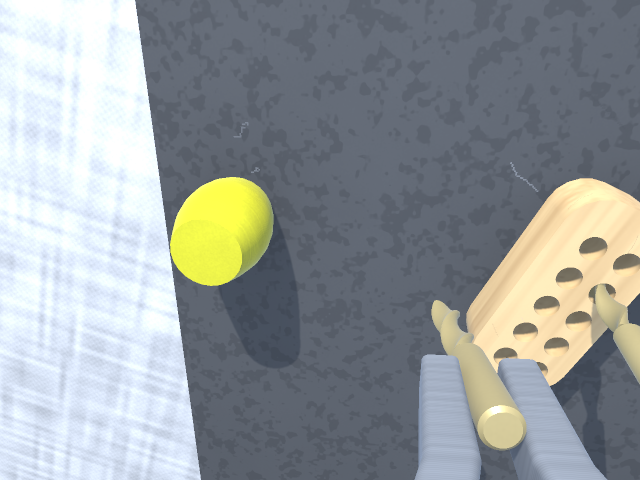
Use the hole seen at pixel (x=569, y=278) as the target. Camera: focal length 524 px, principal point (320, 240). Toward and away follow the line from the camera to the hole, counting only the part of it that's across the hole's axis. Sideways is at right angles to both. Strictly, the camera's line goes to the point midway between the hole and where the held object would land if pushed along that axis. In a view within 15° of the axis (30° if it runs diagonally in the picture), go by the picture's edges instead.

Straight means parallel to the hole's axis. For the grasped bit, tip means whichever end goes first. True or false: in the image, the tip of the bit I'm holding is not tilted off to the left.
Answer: False

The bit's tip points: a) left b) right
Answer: a

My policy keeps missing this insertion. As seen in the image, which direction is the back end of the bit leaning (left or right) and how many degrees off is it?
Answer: Right, 9 degrees

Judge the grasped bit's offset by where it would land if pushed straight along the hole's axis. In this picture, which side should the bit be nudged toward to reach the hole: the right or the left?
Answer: It should be nudged toward the right.

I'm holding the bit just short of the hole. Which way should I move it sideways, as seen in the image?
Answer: Right.

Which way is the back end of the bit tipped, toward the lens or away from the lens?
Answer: Toward the lens

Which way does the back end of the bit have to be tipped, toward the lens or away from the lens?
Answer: Away from the lens
